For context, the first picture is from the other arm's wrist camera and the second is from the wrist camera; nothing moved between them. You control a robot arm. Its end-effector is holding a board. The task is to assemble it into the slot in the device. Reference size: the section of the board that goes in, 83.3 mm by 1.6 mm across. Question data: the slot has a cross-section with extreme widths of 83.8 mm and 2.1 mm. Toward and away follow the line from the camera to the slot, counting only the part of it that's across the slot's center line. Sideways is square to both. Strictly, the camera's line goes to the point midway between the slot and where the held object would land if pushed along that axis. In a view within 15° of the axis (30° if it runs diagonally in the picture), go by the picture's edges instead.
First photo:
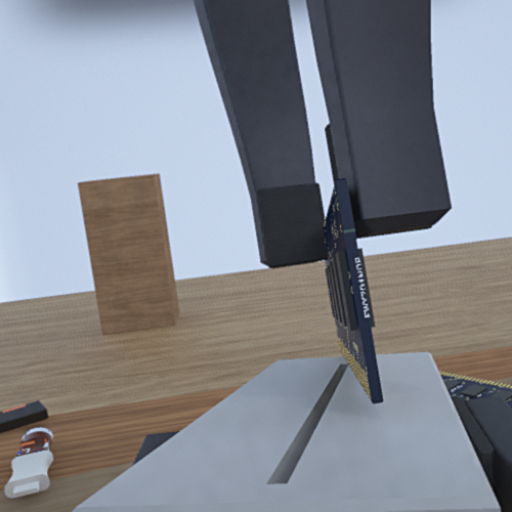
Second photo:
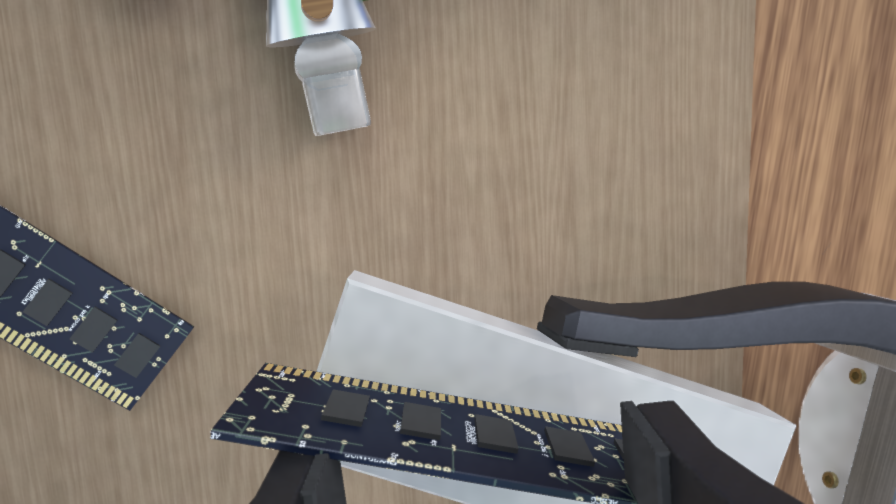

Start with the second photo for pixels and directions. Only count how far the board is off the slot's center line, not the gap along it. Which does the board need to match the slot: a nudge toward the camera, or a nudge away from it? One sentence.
It needs a nudge away from the camera.

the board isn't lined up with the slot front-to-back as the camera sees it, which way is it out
forward, toward the camera

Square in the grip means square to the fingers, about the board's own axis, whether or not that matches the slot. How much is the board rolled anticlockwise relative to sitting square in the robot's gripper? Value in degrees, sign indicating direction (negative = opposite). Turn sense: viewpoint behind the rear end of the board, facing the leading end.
-17

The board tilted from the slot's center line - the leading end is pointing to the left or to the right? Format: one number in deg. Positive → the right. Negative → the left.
4

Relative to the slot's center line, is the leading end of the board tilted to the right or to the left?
right

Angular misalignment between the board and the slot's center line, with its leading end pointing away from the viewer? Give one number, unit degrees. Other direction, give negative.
-4

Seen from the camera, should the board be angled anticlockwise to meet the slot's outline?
No
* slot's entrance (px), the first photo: [324, 399]
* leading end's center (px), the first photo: [354, 368]
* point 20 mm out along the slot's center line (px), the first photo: [315, 276]
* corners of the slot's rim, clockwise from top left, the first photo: [339, 365], [348, 364], [289, 478], [269, 479]
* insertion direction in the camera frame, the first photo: [0.07, 1.00, -0.04]
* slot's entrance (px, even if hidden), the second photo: [567, 448]
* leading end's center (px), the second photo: [461, 400]
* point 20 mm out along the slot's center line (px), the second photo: [593, 491]
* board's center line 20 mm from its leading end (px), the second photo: [465, 445]
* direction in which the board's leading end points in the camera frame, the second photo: [-0.02, -0.16, 0.99]
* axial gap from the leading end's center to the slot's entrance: 1.1 mm
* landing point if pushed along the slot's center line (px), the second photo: [461, 398]
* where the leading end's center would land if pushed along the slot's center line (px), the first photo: [355, 374]

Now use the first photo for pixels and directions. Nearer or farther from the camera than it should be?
farther

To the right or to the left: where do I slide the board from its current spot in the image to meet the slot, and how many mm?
To the left, 5.8 mm

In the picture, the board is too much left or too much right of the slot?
Too much right
